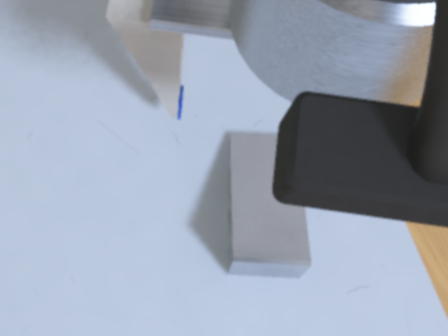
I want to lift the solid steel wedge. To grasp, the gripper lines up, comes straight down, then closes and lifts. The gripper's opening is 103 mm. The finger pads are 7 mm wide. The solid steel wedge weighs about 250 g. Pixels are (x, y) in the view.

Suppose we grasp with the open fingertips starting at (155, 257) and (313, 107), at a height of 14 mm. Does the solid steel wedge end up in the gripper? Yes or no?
No
